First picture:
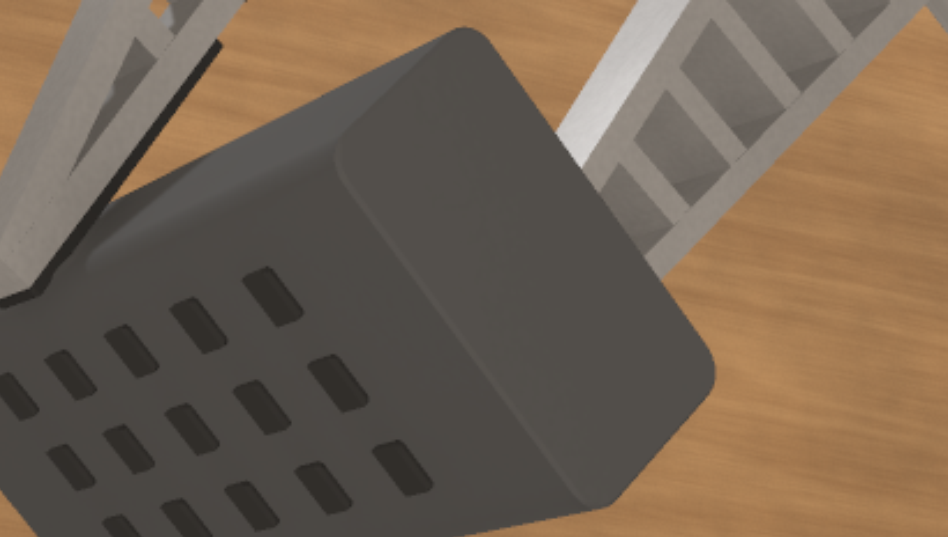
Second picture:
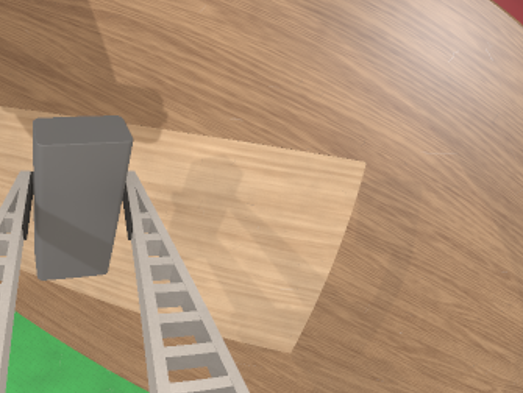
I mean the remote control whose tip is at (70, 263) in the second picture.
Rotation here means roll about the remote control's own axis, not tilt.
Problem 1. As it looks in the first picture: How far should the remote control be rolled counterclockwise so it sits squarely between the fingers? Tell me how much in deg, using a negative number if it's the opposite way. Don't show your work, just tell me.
9
